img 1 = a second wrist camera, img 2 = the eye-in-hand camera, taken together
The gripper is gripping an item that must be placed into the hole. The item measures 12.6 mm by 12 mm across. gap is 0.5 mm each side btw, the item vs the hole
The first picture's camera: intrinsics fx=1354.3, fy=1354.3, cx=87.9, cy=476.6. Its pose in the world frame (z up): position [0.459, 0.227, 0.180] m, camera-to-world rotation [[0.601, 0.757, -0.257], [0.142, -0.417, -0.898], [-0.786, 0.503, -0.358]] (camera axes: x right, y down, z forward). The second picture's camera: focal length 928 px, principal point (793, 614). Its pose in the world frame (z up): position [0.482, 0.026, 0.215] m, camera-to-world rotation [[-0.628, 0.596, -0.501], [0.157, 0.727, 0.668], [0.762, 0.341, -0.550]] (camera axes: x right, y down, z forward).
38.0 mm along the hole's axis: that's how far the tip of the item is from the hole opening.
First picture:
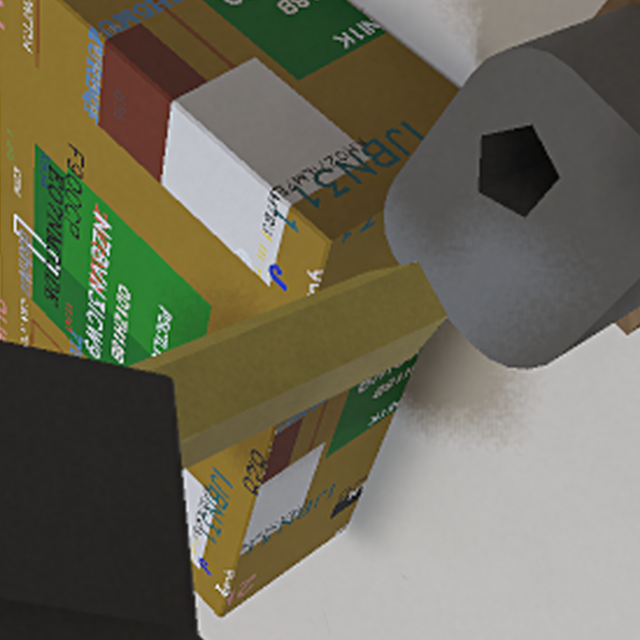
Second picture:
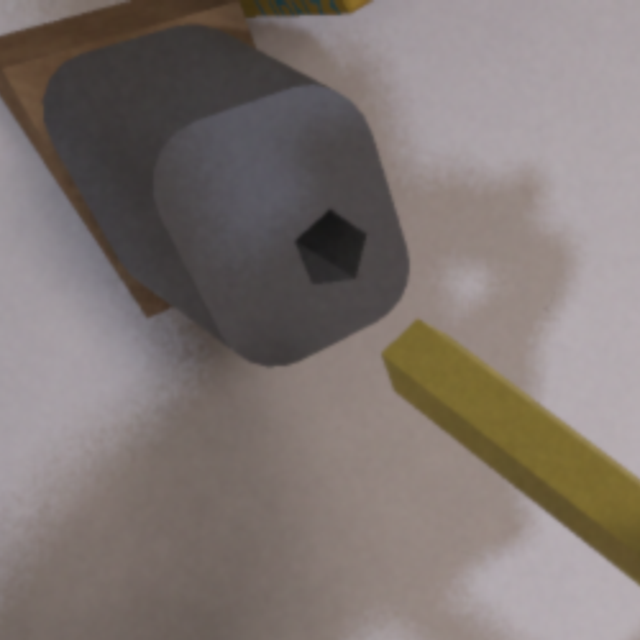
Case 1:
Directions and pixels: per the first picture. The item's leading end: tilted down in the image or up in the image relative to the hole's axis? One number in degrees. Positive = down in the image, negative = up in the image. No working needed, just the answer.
2

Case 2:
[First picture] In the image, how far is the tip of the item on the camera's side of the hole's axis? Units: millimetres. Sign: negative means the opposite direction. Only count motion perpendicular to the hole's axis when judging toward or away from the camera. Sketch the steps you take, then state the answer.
The first picture: leading end at (401, 307), hole at (514, 169)
The second picture: leading end at (415, 355), hole at (332, 249)
Let g be the gap along the axis, d the offset away from the first picture's camera, and s the offset downward in the first picture
s ≈ 10.2 mm
In the first picture it looks 19.1 mm out along the axis: 0.56 g + 0.83 d - 0.04 s = 19.1
In the second picture it looks 16.8 mm out along the axis: 0.6 g - 0.43 d - 0.68 s = 16.8
Solving: g = 38.0 mm, d = -2.1 mm
Answer: 2.1

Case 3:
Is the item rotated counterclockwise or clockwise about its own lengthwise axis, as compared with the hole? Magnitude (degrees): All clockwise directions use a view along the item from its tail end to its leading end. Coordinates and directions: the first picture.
2° counterclockwise

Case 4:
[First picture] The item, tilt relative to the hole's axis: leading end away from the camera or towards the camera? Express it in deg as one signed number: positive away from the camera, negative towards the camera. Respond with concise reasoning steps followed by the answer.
If it were straight, the item would be seen about 40° from end-on
It's seen about 34° from end-on
Its tail end leans 40 - 34 = 6° towards the camera, so its leading end points away from the camera
Answer: 6
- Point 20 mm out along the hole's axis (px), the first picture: (436, 205)
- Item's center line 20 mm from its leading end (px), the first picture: (313, 346)
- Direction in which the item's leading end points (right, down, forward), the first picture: [0.68, -0.32, 0.66]
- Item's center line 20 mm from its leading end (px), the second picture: (502, 422)
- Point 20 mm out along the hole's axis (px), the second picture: (402, 293)
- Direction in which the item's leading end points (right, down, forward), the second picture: [-0.77, -0.58, 0.27]
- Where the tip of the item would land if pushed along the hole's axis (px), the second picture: (277, 264)
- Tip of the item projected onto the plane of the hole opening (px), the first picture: (555, 227)

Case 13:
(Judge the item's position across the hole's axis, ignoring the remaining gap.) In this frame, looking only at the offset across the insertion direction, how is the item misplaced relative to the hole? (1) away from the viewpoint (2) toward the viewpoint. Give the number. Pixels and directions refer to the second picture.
2

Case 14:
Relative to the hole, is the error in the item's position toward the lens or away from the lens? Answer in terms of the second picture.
Toward the lens
